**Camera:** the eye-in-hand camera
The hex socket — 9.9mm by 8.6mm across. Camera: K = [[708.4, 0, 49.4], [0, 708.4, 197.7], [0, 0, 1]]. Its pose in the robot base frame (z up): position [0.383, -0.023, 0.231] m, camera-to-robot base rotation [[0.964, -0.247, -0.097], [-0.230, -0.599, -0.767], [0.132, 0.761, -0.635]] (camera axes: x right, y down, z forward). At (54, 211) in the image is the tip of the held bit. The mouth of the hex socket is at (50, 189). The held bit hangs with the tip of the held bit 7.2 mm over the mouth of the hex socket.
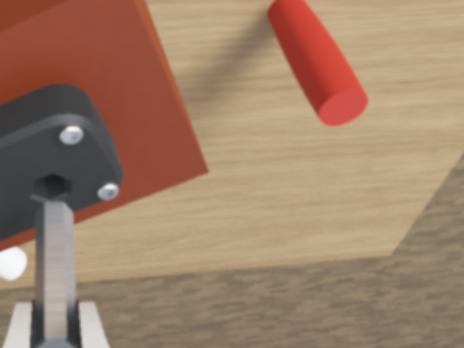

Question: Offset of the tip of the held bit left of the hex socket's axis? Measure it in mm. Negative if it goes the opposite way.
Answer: 0.1
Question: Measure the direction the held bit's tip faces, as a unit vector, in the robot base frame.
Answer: [0.12, -0.05, -0.99]
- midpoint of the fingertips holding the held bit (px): (55, 314)
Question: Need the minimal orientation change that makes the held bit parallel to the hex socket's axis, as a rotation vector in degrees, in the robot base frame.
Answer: [3, 7, 0]
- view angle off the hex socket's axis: 49.9°
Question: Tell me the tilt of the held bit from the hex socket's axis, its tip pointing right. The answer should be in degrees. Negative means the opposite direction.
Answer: 7.0
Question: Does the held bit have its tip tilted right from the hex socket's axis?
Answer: yes
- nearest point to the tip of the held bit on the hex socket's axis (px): (54, 211)
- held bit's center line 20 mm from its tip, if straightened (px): (66, 280)
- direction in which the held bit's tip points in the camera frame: [-0.01, -0.75, 0.66]
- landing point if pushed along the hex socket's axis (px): (50, 188)
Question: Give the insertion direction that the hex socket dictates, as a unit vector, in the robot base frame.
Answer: [0.00, 0.00, -1.00]
